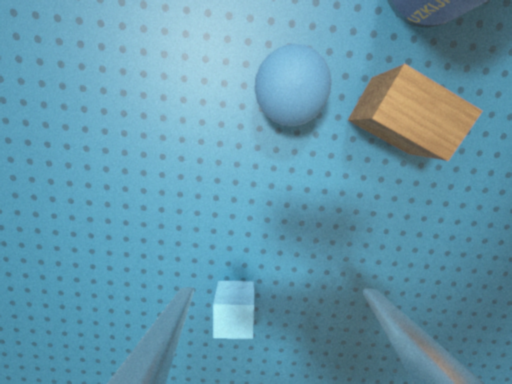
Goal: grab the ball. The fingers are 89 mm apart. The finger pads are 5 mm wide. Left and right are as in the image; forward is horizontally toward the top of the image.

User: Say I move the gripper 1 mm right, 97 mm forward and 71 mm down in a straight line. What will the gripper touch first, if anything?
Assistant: Nothing
